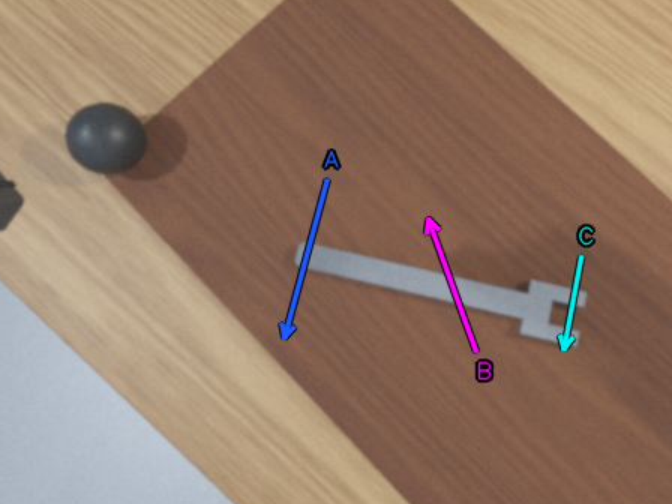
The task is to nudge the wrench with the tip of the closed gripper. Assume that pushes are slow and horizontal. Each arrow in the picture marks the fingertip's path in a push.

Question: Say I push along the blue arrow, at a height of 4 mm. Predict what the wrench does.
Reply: It slides, and turns counterclockwise by about 30° (seen from above).
